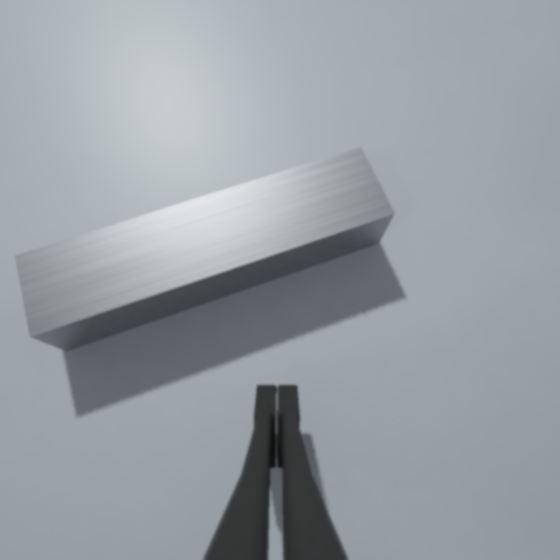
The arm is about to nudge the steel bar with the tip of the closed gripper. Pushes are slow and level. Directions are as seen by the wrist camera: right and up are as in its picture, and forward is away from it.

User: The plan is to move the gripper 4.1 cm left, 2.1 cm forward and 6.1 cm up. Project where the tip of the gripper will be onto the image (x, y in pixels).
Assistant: [166, 227]

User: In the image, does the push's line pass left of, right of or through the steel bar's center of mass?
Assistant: Left of it

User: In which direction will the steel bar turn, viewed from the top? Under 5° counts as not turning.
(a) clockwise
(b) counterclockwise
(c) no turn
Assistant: a
